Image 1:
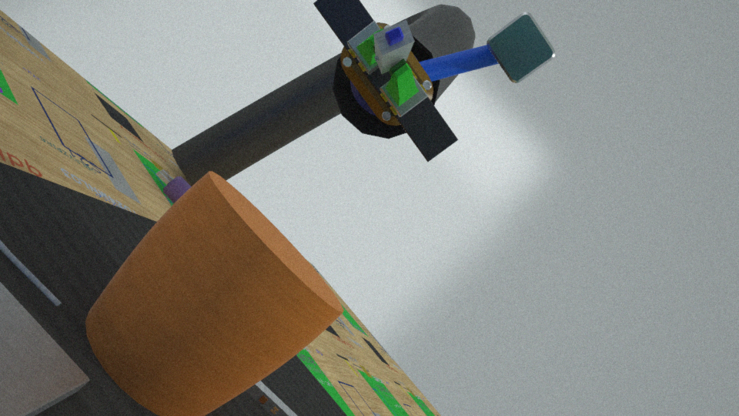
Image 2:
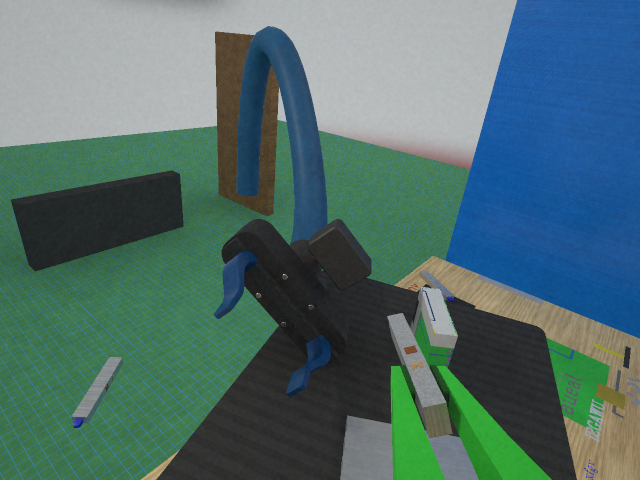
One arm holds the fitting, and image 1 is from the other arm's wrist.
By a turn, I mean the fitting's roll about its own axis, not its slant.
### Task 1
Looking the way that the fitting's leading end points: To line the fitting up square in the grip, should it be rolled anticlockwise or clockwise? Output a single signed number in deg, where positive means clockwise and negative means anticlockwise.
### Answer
+14
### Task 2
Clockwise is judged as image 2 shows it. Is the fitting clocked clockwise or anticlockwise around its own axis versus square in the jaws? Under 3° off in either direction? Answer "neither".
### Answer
Anticlockwise
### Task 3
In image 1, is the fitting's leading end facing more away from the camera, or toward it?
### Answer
Toward
